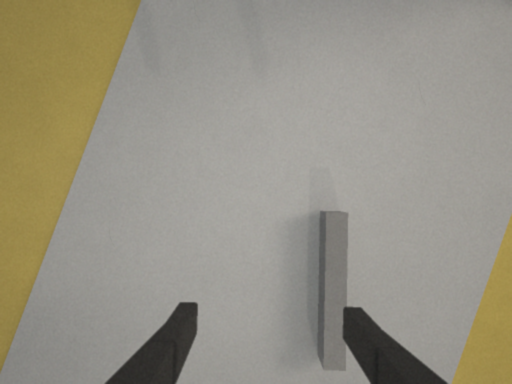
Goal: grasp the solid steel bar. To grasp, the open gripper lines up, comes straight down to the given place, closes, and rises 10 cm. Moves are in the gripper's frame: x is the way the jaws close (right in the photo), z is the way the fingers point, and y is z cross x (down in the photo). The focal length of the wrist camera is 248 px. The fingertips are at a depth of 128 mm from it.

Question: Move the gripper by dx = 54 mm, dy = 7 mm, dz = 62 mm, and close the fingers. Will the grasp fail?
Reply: Yes
